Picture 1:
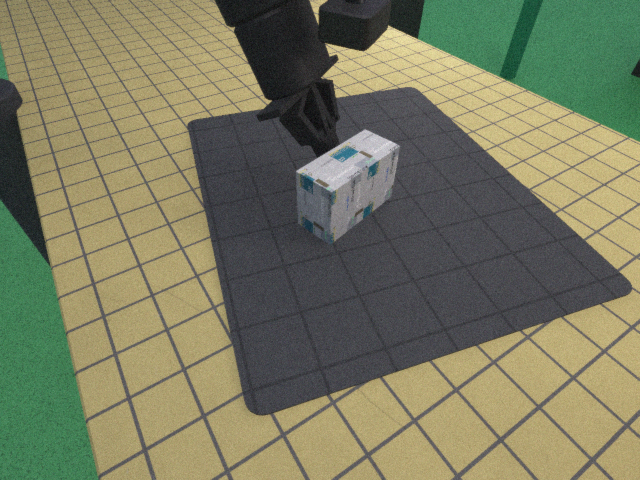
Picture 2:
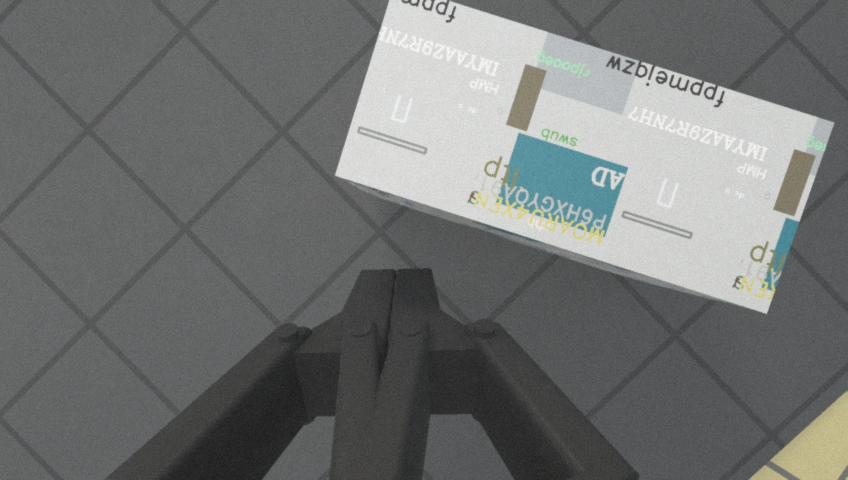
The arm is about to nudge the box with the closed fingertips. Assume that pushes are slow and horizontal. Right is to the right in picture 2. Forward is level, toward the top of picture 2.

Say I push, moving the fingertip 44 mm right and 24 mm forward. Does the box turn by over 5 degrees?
Yes

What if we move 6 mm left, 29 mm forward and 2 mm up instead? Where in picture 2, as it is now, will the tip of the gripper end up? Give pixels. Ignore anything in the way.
(376, 192)

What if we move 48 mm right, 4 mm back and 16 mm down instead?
(556, 302)

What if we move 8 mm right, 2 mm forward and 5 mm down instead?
(426, 286)

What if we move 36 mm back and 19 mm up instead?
(391, 465)

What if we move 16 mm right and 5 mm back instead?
(454, 314)
